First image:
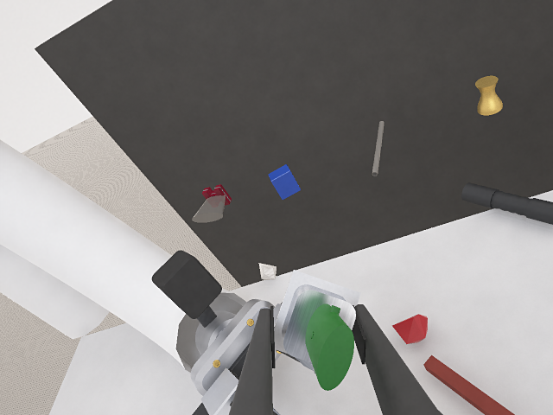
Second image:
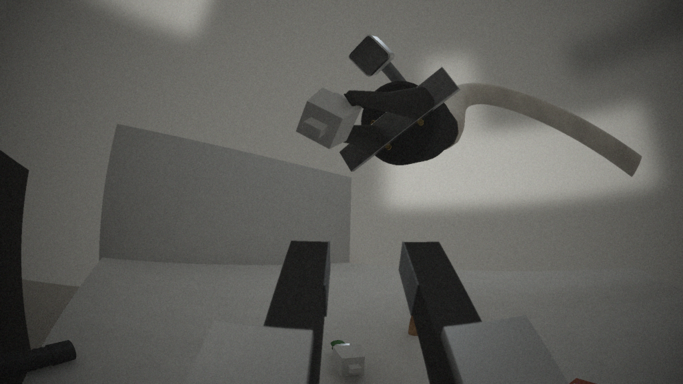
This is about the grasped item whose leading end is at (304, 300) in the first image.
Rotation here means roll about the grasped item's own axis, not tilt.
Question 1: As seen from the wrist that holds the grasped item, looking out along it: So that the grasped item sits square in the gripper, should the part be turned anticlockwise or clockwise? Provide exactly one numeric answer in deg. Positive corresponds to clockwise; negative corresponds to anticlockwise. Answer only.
-21

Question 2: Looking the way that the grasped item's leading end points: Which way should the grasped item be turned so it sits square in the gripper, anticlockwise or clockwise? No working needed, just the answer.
anticlockwise

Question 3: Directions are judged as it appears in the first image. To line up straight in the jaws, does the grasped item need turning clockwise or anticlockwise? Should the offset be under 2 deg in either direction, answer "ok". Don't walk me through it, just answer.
anticlockwise
